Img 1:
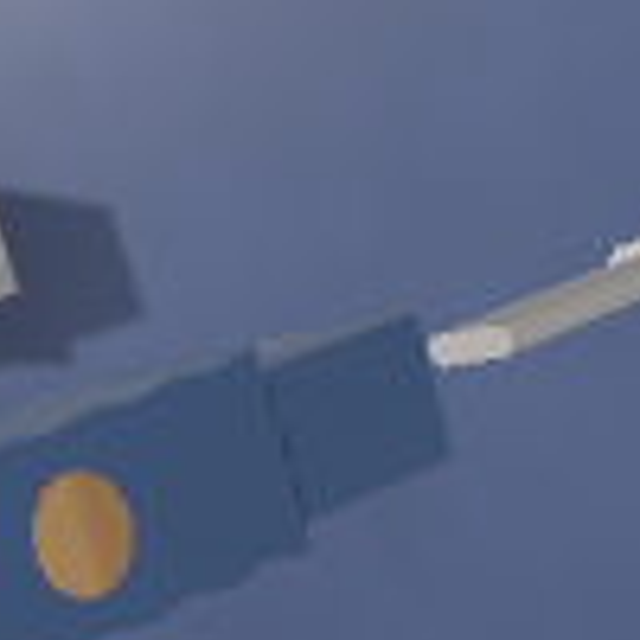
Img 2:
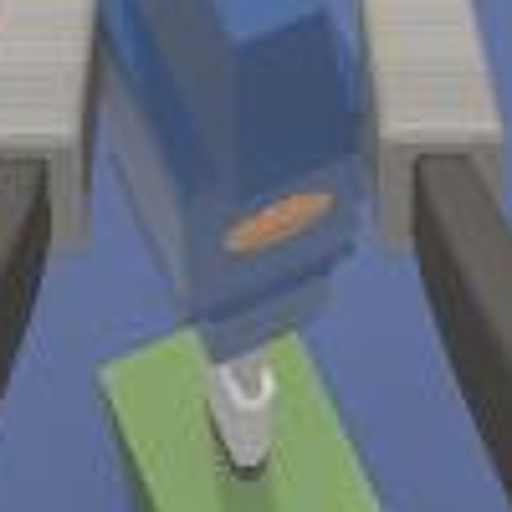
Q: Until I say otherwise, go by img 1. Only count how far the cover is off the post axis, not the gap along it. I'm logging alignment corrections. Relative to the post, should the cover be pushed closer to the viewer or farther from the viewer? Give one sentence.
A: It should be pushed closer to the viewer.

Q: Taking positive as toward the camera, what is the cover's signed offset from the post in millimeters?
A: -1 mm

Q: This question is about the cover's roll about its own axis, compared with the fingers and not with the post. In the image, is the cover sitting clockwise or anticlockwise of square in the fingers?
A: anticlockwise
